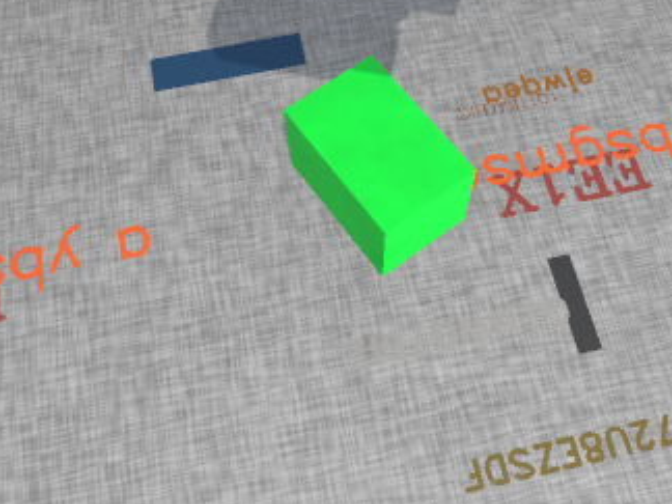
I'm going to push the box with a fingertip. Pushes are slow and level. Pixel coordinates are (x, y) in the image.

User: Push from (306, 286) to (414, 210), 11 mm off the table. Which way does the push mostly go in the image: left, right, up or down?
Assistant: right

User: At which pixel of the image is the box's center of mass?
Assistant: (377, 166)

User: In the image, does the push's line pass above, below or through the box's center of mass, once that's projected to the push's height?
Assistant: Below it

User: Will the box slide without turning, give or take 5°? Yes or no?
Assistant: No
